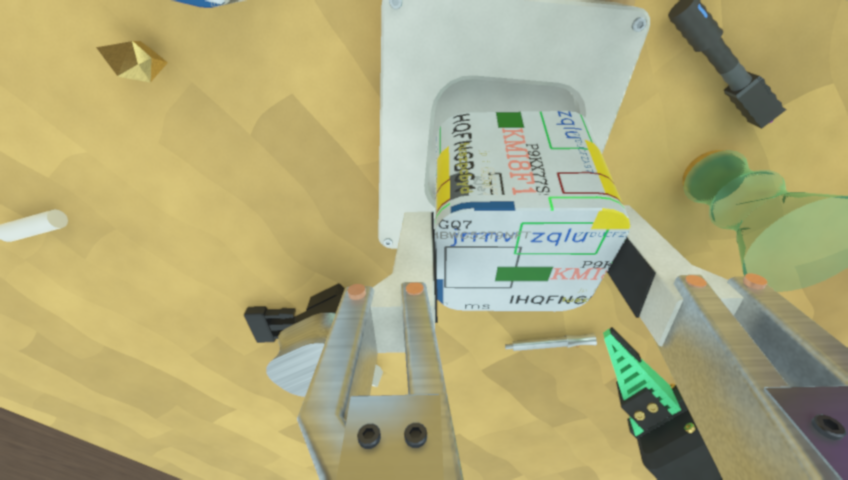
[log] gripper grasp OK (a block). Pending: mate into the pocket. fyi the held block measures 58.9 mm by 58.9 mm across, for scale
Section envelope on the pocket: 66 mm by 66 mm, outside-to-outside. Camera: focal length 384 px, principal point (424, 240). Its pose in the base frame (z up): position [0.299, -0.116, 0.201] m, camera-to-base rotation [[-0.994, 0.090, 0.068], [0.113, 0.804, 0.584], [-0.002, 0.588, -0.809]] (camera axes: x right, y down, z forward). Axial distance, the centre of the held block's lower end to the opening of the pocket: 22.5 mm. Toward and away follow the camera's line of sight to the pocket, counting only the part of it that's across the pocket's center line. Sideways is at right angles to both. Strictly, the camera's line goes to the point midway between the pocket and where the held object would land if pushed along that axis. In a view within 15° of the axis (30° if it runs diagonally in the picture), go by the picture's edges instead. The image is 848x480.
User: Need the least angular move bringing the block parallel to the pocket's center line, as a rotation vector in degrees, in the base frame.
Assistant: [14, -3, 0]
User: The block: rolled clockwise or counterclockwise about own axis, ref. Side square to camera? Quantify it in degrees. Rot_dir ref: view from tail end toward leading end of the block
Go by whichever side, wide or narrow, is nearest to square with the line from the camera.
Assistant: Clockwise, 14°
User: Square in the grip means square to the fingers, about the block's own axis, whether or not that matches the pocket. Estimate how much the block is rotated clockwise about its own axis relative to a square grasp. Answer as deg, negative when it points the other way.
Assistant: 0
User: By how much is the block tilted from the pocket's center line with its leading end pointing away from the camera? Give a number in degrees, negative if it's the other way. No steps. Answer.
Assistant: -12
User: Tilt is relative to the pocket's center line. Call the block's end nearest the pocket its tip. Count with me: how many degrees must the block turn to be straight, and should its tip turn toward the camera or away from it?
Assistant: 12 degrees, away from the camera.
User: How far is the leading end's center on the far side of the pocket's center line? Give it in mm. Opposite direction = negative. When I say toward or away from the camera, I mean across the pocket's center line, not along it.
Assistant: -2.7
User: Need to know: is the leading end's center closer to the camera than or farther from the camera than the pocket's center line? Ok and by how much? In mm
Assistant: Closer, 2.7 mm
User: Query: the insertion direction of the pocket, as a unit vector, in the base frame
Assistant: [0.00, 0.00, -1.00]
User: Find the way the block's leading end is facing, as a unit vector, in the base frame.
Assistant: [-0.06, -0.25, -0.97]
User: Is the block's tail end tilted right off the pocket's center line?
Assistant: No
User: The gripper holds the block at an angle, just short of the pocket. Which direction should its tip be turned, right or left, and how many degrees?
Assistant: Left, 8 degrees
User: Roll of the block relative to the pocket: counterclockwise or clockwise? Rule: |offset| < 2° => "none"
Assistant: Counterclockwise
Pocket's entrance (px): (500, 156)
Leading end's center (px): (505, 172)
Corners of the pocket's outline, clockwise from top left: (438, 77), (590, 90), (549, 218), (425, 210)
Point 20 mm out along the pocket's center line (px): (507, 175)
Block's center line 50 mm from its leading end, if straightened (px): (532, 242)
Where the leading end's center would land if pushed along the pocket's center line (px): (497, 151)
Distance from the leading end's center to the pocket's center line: 2.7 mm
